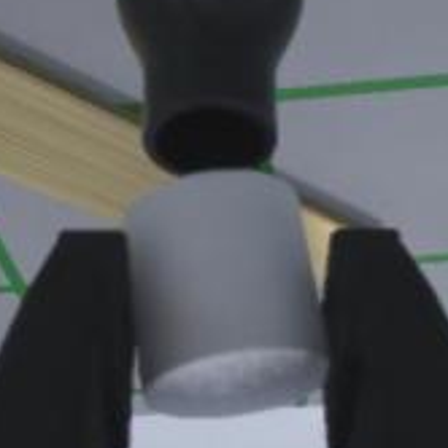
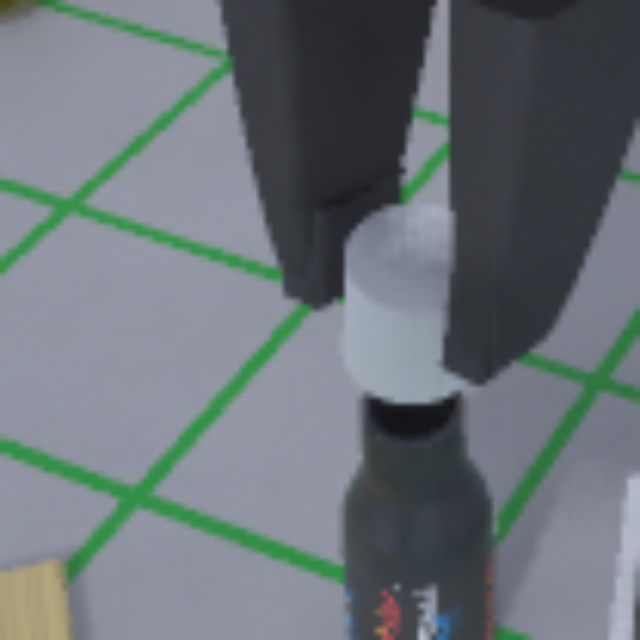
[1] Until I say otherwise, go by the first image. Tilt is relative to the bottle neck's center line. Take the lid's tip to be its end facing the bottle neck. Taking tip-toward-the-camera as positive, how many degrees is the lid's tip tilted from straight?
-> 5.2 degrees
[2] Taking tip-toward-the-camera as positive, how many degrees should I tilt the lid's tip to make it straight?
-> -5.2 degrees
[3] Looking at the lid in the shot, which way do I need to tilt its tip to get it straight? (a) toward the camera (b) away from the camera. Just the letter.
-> b
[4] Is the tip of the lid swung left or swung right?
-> It's swung left.
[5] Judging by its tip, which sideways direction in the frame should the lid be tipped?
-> Right
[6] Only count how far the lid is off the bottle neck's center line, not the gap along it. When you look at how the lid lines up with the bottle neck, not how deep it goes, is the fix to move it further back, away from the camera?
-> Yes
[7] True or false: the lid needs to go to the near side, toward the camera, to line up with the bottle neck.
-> False
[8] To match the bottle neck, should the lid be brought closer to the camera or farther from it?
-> Farther
